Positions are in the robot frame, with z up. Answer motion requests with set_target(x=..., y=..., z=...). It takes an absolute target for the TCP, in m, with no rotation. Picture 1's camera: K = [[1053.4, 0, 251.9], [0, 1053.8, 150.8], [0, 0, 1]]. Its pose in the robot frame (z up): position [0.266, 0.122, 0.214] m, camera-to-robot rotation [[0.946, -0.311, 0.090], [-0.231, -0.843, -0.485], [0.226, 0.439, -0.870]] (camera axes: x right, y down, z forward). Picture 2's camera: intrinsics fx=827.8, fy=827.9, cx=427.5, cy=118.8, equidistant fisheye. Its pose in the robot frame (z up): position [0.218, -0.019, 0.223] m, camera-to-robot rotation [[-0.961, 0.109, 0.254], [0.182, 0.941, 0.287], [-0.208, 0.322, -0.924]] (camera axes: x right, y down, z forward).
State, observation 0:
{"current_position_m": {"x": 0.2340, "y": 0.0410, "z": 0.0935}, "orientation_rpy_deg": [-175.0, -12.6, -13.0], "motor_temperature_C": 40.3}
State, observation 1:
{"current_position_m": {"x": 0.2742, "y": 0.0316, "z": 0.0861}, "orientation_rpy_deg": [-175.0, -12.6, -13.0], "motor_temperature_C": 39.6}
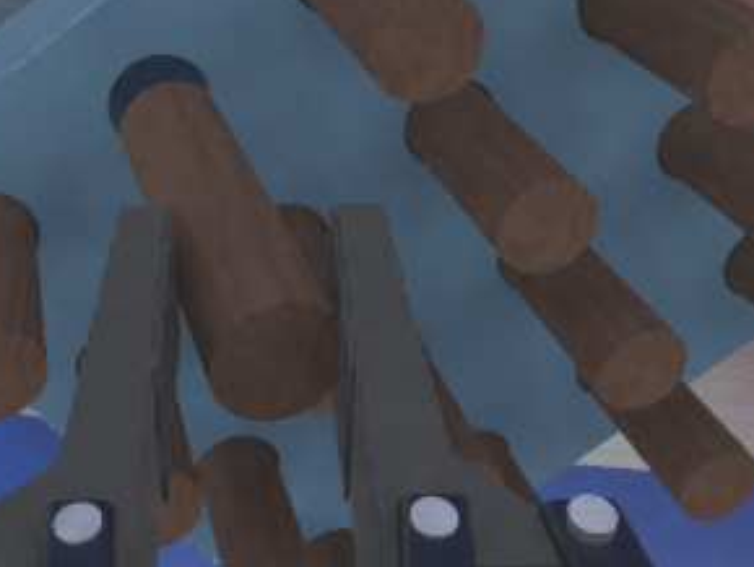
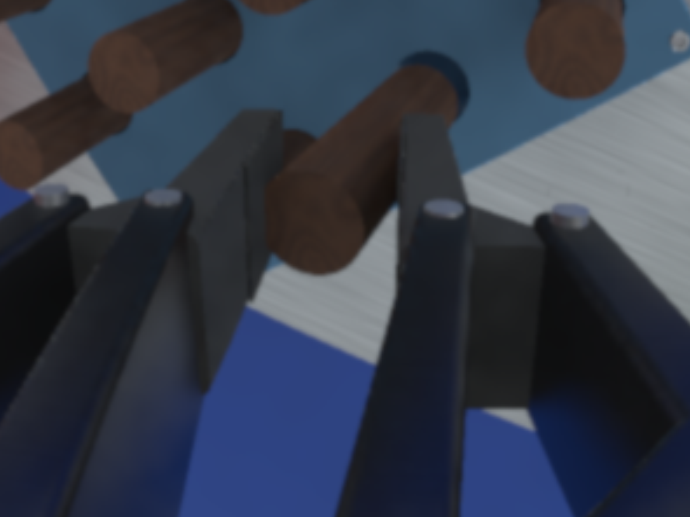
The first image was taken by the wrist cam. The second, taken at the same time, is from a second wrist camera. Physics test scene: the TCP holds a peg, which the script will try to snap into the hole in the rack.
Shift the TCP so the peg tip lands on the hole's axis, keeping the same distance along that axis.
set_target(x=0.2740, y=0.0317, z=0.0861)

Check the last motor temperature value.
39.6 C
